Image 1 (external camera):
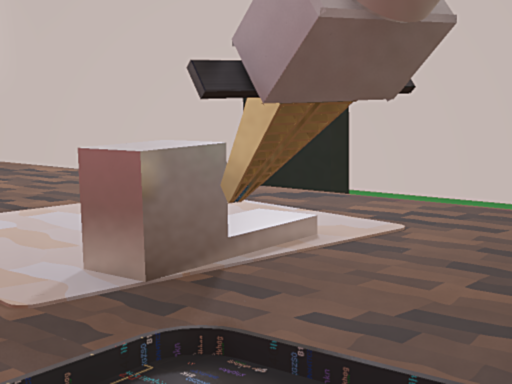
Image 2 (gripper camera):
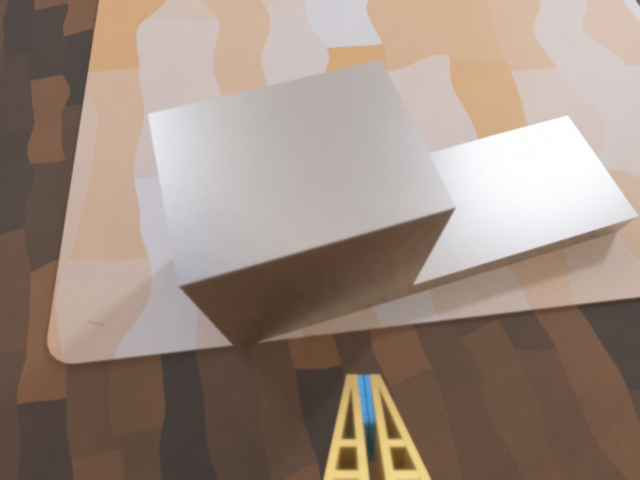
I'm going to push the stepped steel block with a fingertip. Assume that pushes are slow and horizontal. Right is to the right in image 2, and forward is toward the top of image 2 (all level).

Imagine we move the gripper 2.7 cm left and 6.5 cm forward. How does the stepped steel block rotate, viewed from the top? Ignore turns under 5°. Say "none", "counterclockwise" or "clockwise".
clockwise

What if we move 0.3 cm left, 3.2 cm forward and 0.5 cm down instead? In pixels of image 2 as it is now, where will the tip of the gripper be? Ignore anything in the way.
[346, 283]

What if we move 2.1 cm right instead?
[444, 393]

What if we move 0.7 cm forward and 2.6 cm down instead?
[355, 377]

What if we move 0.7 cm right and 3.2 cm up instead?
[411, 375]

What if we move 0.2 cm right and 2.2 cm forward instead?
[364, 310]

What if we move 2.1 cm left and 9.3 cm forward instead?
[291, 114]
